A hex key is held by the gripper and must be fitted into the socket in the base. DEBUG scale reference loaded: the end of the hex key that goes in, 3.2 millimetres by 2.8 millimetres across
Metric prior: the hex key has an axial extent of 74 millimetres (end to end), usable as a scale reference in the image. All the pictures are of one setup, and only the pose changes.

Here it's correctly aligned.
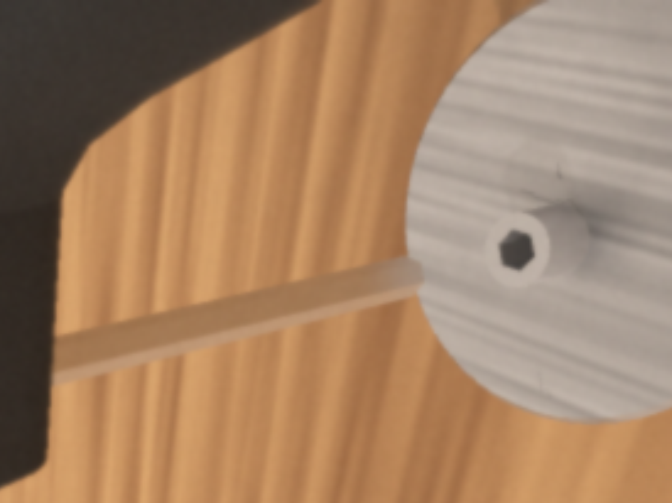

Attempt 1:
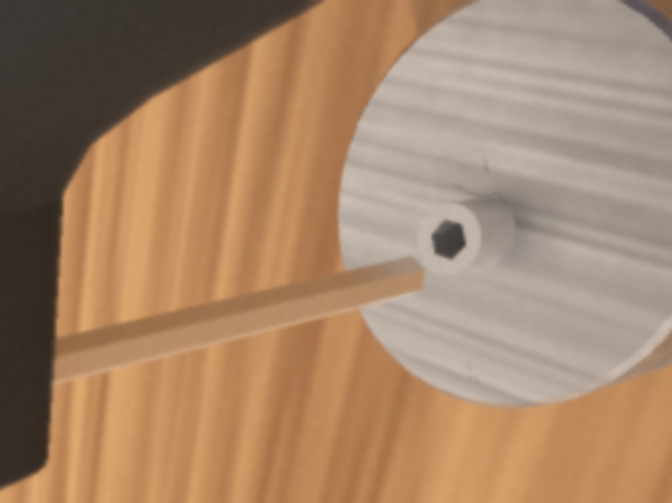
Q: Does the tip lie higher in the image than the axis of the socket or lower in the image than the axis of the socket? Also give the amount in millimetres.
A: Lower, 2.2 mm
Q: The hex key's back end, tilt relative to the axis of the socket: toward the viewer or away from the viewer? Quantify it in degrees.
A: Away, 5 degrees
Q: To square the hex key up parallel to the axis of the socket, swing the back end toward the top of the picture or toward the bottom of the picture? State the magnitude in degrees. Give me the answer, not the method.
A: Up, 1 degree
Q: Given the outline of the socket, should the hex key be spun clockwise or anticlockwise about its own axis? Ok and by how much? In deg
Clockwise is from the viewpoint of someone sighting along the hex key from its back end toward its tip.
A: Anticlockwise, 23 degrees
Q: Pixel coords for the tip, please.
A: (411, 276)
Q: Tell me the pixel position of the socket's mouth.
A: (448, 239)
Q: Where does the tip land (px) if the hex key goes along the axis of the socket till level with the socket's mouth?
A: (499, 256)

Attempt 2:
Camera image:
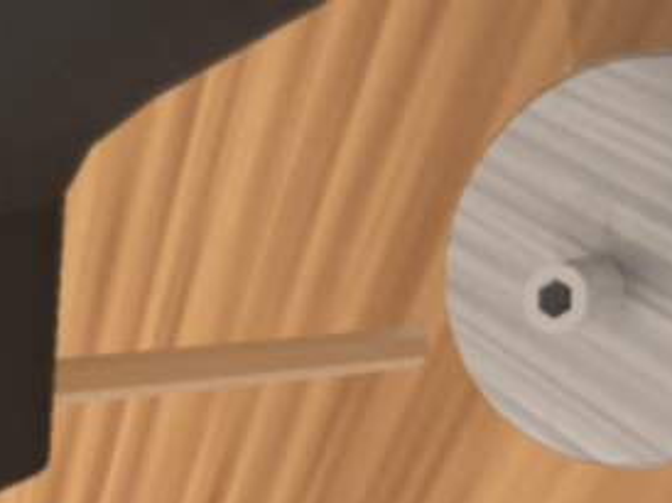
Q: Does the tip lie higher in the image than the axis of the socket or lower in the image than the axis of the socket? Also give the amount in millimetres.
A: Lower, 1.1 mm
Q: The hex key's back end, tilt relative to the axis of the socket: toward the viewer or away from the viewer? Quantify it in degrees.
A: 0 degrees
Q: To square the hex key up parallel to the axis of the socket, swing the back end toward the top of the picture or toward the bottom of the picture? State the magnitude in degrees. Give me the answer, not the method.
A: Down, 6 degrees
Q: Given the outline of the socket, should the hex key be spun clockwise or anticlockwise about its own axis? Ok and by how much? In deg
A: Clockwise, 4 degrees
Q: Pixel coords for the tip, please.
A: (415, 346)
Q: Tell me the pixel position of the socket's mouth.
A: (554, 298)
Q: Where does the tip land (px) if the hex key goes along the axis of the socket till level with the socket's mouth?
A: (566, 309)

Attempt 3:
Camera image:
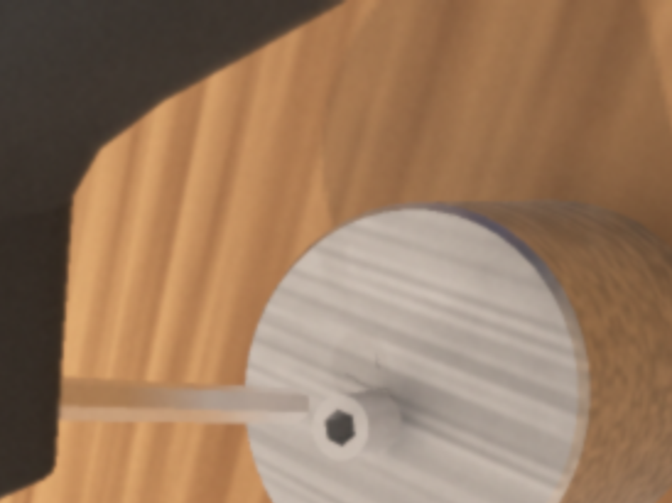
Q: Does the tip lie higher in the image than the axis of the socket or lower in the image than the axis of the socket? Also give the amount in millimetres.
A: Higher, 2.6 mm
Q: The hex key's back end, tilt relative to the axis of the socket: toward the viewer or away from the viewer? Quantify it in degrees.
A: Toward, 9 degrees
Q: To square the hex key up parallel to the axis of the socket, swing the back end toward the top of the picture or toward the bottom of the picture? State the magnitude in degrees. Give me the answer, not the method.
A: Down, 6 degrees
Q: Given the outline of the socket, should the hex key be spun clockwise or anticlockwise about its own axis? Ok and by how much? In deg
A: 0 degrees
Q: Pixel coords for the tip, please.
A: (296, 406)
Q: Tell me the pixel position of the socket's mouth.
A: (339, 427)
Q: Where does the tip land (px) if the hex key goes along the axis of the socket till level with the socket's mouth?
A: (331, 400)

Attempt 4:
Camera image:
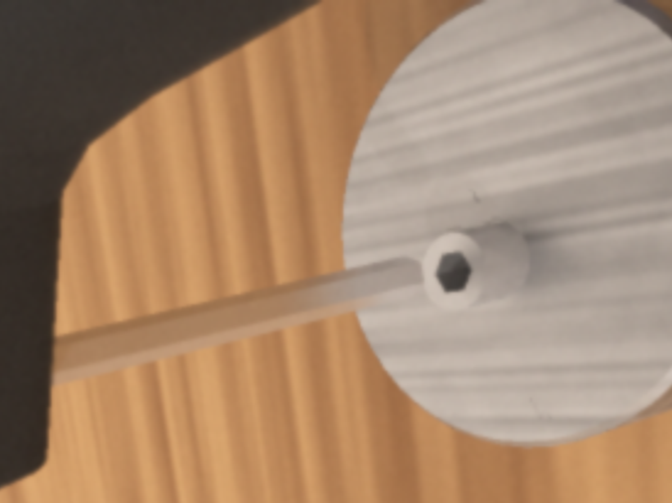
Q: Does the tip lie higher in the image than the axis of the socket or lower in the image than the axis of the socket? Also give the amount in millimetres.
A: Higher, 0.5 mm
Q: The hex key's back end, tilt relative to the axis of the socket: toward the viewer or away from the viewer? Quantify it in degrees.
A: Toward, 1 degree
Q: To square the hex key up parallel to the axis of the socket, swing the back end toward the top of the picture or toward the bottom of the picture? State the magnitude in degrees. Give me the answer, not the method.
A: 0 degrees
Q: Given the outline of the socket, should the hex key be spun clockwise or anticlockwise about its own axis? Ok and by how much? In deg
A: Anticlockwise, 23 degrees
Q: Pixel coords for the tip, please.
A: (410, 275)
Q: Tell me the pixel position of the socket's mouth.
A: (453, 272)
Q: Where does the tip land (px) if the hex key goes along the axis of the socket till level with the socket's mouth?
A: (438, 269)

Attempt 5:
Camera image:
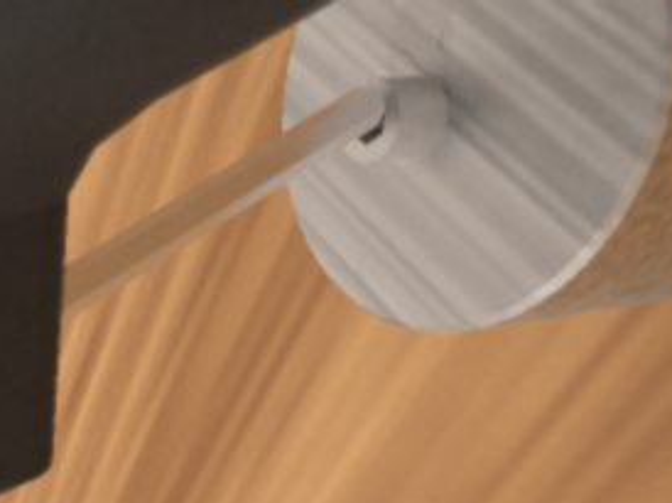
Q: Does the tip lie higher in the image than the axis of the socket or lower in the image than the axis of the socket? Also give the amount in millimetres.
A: Higher, 1.2 mm
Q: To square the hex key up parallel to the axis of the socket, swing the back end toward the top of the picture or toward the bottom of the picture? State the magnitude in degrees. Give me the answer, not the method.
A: Up, 21 degrees
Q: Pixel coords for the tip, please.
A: (369, 104)
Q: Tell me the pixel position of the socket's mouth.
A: (368, 121)
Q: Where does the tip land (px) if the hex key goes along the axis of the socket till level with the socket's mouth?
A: (379, 104)

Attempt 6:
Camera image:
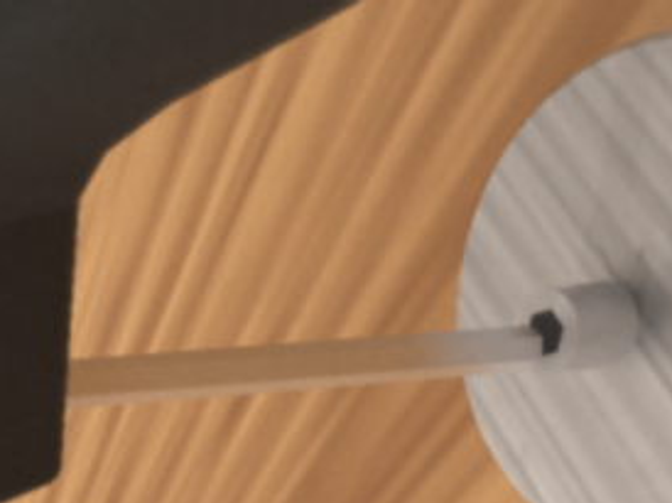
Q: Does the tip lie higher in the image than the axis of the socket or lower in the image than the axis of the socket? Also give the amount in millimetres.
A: Lower, 0.9 mm
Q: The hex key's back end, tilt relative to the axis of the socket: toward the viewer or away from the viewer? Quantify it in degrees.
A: Away, 3 degrees
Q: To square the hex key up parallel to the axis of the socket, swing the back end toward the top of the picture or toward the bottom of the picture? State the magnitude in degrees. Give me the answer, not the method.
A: Down, 3 degrees
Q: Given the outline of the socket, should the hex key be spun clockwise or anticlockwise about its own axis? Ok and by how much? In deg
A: Clockwise, 20 degrees
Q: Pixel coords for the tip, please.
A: (529, 348)
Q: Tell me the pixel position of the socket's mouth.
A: (544, 333)
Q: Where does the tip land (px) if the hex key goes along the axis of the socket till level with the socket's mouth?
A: (532, 347)

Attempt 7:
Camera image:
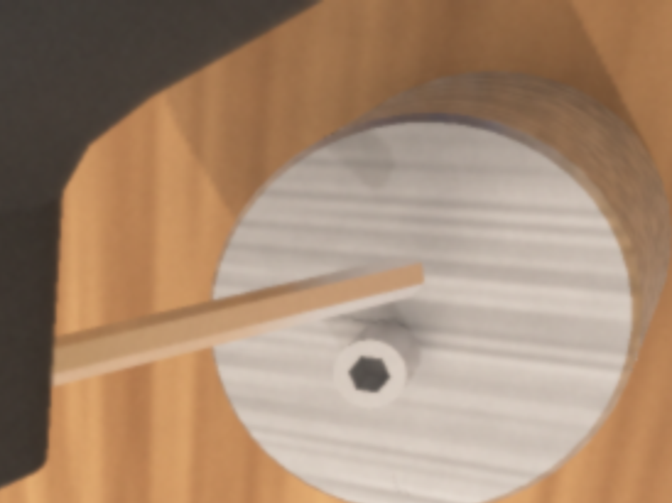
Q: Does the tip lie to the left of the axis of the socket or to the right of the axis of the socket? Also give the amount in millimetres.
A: Right, 1.6 mm
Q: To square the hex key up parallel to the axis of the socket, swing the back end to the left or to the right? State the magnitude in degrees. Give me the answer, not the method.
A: Right, 28 degrees
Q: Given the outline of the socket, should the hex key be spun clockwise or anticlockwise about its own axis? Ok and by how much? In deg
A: Anticlockwise, 8 degrees
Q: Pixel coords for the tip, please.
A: (410, 275)
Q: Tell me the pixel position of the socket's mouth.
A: (369, 374)
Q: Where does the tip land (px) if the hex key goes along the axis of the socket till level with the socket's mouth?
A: (415, 270)
